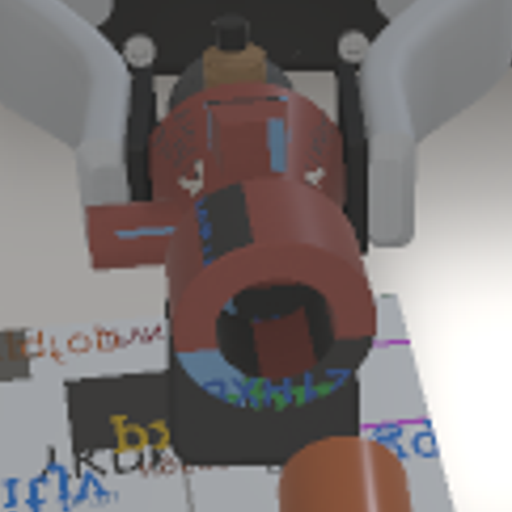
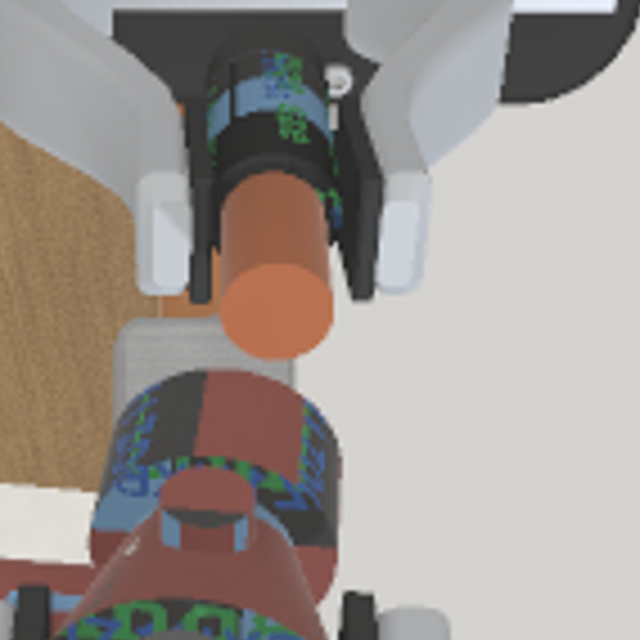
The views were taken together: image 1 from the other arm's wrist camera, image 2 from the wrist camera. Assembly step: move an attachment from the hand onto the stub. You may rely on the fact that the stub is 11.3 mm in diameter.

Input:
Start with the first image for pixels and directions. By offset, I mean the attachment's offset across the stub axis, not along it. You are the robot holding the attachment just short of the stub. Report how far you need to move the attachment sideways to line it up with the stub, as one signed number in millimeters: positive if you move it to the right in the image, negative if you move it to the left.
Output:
+5 mm
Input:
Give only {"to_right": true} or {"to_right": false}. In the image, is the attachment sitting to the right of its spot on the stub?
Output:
{"to_right": false}
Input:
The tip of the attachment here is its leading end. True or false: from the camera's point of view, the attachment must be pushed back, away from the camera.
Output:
True
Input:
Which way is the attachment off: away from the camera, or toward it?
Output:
toward
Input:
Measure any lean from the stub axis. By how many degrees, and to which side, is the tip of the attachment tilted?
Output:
5° to the right
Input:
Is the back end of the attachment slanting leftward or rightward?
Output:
It slants leftward.
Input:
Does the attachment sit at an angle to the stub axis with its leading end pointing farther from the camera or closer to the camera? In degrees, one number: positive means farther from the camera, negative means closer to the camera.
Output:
2
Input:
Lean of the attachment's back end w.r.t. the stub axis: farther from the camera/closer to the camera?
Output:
Closer
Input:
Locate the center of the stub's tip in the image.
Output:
(343, 487)
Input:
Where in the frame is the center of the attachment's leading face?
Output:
(276, 330)
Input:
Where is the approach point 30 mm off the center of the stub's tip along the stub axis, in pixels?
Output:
(324, 302)
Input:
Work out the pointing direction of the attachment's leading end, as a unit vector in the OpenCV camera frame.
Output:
[0.18, 0.63, -0.75]
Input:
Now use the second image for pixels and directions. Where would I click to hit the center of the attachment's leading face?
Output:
(225, 461)
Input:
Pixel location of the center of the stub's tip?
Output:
(277, 312)
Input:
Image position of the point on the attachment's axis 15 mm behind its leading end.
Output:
(209, 576)
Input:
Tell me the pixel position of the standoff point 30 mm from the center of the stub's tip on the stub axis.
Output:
(285, 498)
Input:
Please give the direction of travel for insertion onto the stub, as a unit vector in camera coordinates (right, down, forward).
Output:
[0.01, -0.60, 0.80]
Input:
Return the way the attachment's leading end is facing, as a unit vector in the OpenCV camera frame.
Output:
[0.09, -0.62, 0.78]
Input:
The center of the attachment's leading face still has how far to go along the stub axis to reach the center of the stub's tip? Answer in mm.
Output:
24 mm
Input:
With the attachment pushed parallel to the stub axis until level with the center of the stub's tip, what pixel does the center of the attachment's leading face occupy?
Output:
(225, 318)
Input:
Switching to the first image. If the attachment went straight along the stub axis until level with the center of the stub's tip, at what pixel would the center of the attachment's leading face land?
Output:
(284, 483)
